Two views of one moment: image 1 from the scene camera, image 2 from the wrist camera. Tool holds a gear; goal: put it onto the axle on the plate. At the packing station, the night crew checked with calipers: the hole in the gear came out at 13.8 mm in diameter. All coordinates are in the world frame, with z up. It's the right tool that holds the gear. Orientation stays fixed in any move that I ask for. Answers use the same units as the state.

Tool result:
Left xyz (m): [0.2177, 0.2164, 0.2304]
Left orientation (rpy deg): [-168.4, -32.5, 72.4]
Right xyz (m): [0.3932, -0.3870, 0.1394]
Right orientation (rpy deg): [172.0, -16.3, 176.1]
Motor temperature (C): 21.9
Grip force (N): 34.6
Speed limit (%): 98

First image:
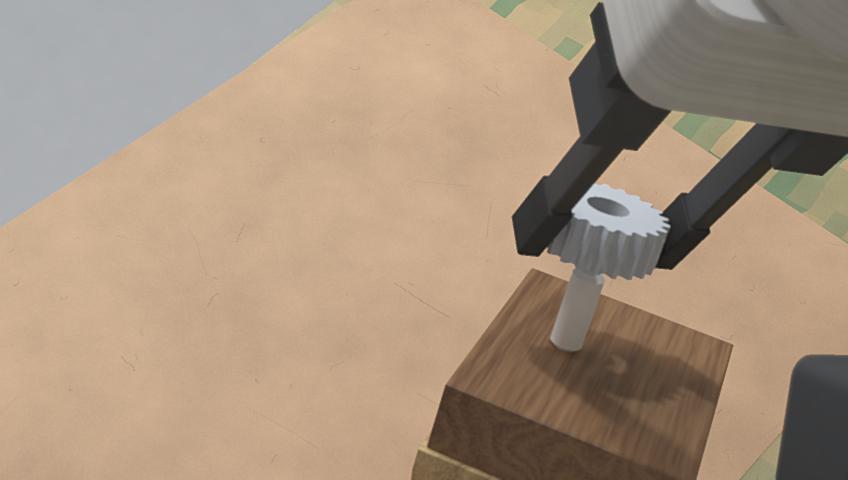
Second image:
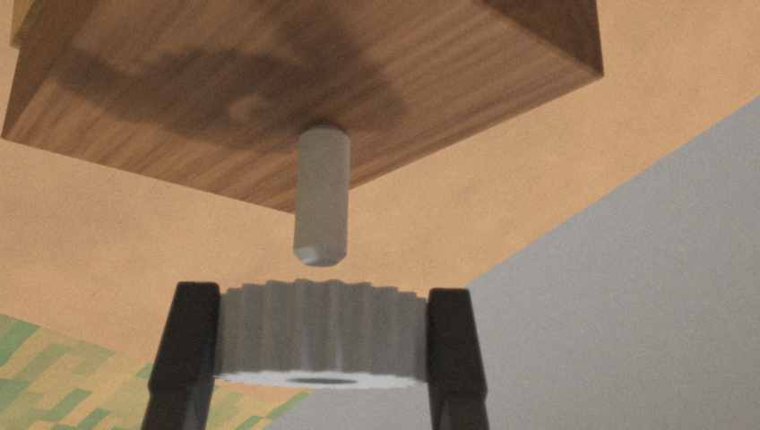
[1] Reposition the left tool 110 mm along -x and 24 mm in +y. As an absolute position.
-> [0.1077, 0.2404, 0.2304]
